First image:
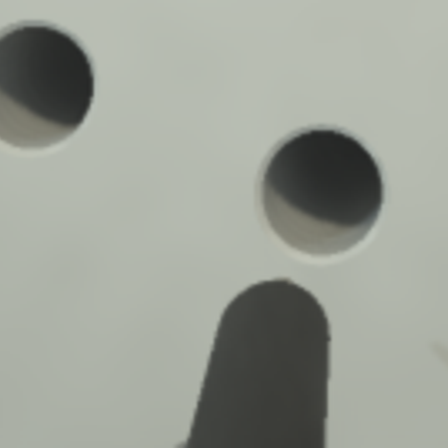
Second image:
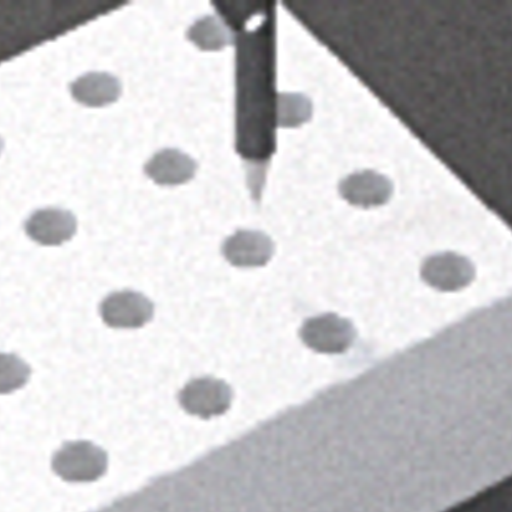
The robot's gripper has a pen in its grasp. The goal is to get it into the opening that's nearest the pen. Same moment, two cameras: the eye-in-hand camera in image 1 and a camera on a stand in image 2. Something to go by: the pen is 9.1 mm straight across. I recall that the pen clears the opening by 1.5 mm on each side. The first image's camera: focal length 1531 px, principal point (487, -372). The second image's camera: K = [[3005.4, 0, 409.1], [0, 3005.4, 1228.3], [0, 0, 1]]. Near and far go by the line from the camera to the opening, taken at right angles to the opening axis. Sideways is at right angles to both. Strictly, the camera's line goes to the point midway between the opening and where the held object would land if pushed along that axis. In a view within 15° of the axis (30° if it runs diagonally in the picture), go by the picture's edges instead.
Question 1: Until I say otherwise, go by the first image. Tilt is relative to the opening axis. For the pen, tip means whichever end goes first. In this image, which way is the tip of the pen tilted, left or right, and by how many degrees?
Left, 5 degrees
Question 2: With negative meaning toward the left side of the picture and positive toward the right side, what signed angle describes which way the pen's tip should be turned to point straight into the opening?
+5°
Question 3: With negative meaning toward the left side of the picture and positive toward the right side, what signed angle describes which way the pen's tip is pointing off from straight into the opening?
-5°
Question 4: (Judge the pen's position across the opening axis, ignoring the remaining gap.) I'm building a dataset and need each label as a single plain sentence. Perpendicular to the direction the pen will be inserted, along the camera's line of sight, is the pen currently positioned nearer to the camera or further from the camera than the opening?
It is positioned further from the camera.
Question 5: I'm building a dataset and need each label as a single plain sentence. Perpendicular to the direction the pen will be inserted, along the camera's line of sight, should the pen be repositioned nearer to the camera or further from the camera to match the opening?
It should be repositioned nearer to the camera.
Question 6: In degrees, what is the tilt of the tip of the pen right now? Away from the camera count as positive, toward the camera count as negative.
+3°
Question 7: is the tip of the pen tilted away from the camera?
yes
